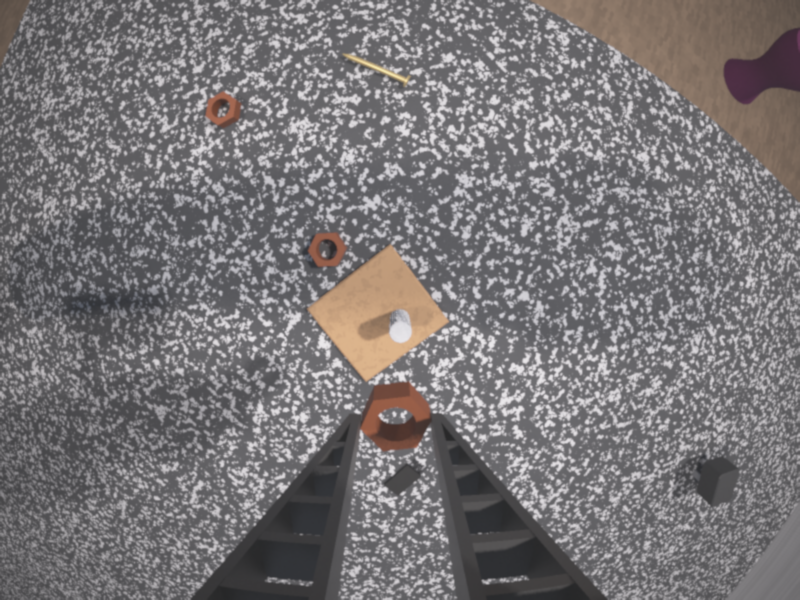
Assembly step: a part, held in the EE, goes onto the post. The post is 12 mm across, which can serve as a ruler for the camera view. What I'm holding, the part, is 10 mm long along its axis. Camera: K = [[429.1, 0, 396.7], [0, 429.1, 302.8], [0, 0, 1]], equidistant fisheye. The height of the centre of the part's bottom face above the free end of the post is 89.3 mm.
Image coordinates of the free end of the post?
[400, 332]
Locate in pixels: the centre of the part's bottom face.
[395, 408]
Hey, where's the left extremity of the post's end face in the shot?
[389, 332]
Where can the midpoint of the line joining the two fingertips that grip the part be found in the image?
[395, 419]
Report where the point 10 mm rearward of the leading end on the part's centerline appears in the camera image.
[395, 424]
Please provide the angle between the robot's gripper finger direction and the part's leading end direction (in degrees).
6.4
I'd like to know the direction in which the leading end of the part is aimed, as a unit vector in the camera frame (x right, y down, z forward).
[-0.02, -0.29, 0.96]
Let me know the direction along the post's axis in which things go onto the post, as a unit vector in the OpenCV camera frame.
[-0.01, -0.18, 0.98]
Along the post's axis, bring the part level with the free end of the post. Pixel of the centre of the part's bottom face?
[395, 337]
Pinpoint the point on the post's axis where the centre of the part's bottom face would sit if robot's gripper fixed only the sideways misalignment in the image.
[404, 400]
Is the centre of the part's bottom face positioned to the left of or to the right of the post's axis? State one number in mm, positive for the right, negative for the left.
-2.8
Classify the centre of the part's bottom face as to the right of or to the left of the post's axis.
Left
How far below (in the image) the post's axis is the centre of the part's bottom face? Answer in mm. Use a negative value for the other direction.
2.6
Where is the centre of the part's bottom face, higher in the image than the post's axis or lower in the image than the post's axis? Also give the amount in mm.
2.6 mm lower
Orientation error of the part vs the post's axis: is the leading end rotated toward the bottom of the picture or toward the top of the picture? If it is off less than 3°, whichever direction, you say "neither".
Up
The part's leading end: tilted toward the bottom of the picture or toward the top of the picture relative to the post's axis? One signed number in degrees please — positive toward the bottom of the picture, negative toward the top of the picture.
-6.3
